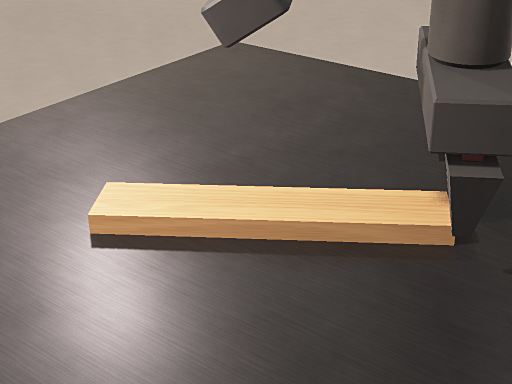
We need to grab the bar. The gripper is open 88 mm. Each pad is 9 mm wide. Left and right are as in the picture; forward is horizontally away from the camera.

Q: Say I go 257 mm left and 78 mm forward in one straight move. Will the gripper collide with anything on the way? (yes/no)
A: no
